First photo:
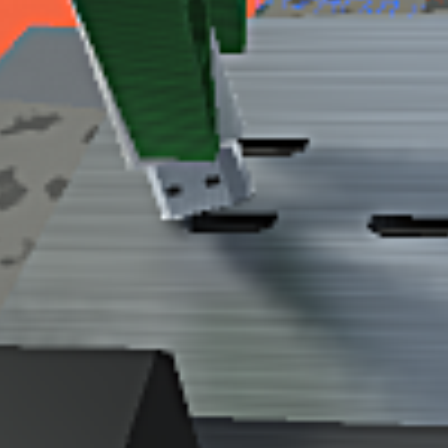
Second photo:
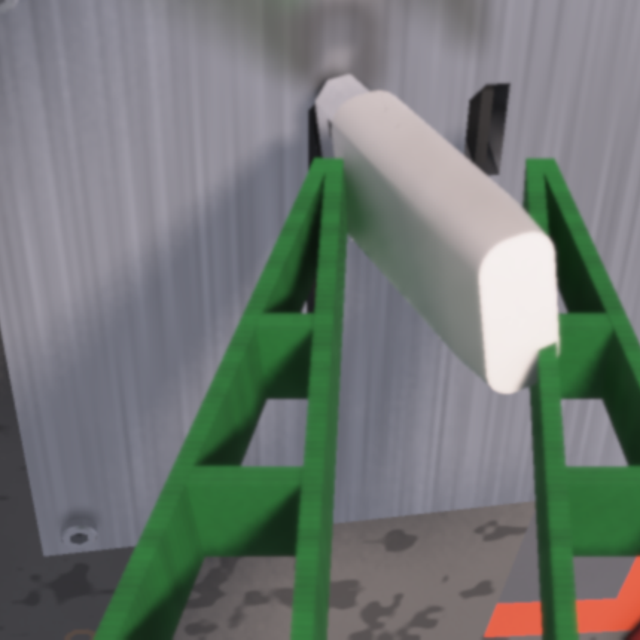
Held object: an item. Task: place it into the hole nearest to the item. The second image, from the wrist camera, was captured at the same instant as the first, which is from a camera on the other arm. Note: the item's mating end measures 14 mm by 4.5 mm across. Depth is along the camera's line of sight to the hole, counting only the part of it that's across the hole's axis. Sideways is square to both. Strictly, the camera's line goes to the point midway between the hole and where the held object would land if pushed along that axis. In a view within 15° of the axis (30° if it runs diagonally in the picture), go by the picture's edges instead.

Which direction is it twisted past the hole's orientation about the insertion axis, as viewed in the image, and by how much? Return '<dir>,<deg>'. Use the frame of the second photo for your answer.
counterclockwise,4
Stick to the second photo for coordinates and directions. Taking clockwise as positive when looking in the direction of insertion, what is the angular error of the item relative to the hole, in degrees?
-4°
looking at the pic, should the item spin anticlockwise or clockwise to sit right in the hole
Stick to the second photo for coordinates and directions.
clockwise
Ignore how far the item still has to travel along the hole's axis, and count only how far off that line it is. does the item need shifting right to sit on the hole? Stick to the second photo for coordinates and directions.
no
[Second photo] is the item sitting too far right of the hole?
yes
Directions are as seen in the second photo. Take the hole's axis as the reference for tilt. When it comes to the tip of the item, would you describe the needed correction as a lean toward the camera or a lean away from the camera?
Toward
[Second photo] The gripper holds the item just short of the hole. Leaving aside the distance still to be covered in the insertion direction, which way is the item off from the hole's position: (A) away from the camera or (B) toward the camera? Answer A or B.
B
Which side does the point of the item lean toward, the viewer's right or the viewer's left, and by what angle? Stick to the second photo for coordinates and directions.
The viewer's left, 18°
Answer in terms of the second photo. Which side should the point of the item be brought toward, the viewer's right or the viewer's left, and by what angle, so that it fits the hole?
The viewer's right, 18°
